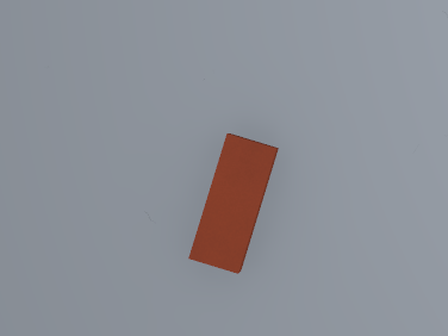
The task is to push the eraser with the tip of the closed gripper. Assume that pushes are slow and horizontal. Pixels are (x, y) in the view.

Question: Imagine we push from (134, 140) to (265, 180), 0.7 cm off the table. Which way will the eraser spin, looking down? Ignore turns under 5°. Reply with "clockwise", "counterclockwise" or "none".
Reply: clockwise
